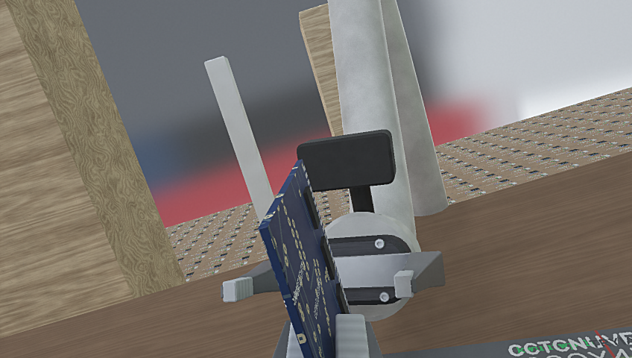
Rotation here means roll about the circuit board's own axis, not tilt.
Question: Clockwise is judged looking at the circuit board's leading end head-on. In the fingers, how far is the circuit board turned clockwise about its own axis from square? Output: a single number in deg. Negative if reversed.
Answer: 17
